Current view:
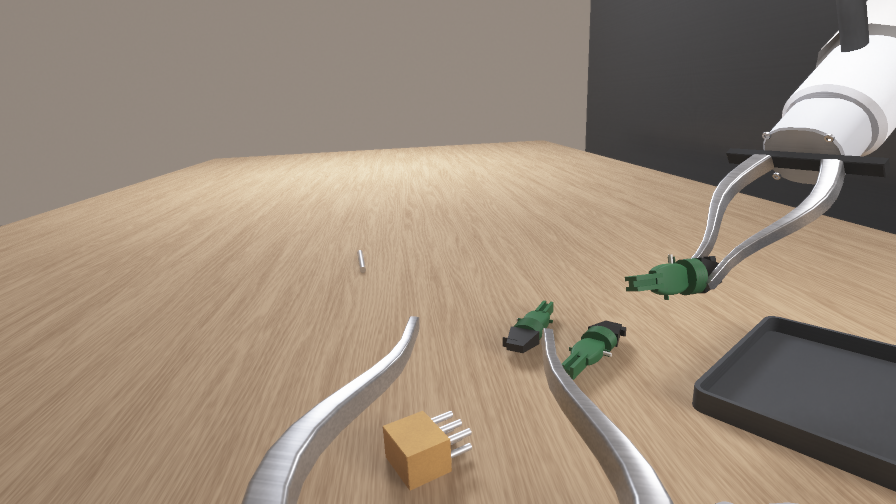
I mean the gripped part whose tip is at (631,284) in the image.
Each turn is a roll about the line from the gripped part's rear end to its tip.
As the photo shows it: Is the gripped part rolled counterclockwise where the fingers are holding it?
Yes
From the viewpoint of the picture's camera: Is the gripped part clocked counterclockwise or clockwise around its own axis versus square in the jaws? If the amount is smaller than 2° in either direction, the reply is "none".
Counterclockwise
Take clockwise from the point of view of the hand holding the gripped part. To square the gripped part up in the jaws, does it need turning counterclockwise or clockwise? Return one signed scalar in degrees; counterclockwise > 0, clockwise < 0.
19
